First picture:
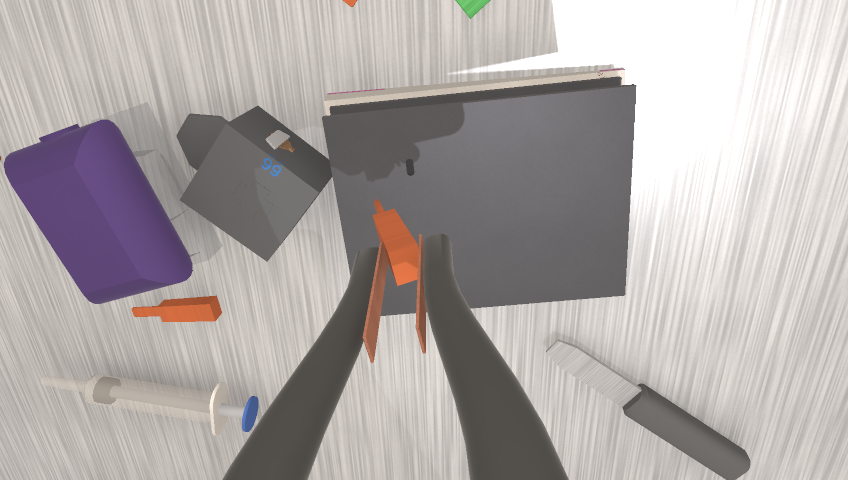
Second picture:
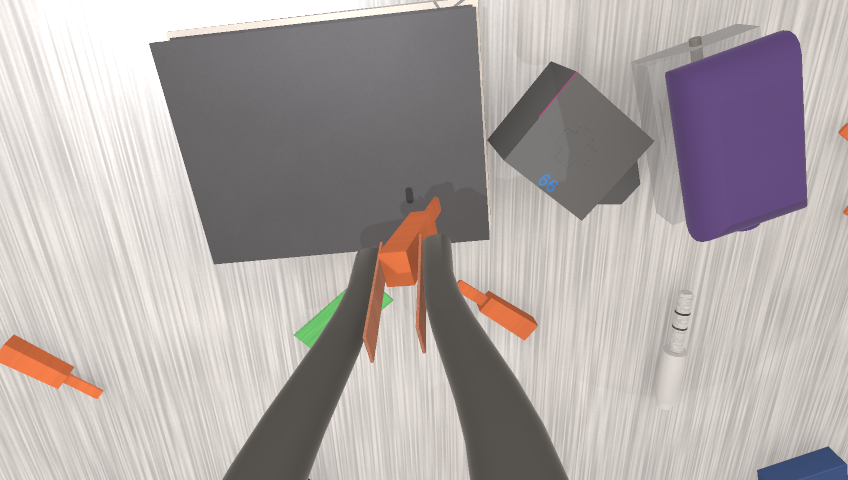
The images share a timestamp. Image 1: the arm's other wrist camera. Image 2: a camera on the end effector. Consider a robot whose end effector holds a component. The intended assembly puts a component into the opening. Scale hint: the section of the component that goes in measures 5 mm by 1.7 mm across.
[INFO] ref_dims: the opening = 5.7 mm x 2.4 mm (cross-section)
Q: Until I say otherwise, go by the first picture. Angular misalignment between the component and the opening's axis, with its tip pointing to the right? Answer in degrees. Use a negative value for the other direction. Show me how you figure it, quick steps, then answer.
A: Tip at (377, 206)
30 mm back along its center line: (398, 247)
If it were straight, that would be at (367, 252)
The difference has a component of 29.8 px to the right
At about 4.12 px/mm, that's 29.8 / 4.12 = 7.2 mm
Its back end leans asin(7.2 / 30) = 14° that way, so its tip points to the left
Answer: -14

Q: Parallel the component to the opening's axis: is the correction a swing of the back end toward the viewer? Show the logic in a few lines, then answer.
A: Tip at (377, 206)
30 mm back along its center line: (398, 247)
If it were straight, that would be at (367, 252)
The difference has a component of 7.7 px toward the viewer
At about 3.68 px/mm, that's 7.7 / 3.68 = 2.1 mm
Its back end leans asin(2.1 / 30) = 4° that way, so its tip points away from the viewer
Answer: no

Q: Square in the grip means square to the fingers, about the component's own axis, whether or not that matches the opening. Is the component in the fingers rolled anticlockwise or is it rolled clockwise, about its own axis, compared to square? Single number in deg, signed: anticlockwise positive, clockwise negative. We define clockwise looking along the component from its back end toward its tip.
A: 0

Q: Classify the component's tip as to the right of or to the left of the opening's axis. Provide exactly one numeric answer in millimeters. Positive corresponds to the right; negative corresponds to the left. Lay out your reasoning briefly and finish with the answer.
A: Tip at (377, 206), opening at (410, 167)
Gap along the axis ≈ 20.9 mm
Pushed straight in, it lands at (383, 182)
Its miss has a component of 24.1 px to the left
Scale that way ≈ 3.1 px/mm
Offset = 24.1 / 3.1 = 7.8 mm
Answer: -7.8

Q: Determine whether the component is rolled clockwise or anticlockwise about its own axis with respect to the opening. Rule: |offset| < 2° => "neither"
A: anticlockwise

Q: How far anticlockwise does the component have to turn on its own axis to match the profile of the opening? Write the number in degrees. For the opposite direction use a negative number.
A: -7

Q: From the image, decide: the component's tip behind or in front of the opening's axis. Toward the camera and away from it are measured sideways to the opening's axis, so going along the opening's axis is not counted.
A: behind

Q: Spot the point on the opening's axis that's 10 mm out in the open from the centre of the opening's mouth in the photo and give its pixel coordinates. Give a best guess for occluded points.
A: (409, 177)

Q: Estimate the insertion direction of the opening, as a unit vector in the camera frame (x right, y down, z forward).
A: [0.01, -0.42, 0.91]

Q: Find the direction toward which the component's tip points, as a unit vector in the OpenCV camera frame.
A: [-0.24, -0.39, 0.89]

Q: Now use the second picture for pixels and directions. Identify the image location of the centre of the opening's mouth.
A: (409, 195)

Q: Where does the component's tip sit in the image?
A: (437, 203)

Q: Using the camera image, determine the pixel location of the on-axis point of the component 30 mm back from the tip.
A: (408, 250)

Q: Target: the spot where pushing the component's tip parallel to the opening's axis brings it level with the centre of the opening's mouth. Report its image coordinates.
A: (436, 180)

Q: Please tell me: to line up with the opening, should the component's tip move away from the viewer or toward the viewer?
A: away

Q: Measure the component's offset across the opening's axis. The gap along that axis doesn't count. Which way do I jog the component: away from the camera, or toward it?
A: away

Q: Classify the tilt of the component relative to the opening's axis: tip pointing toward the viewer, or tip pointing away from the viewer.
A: toward
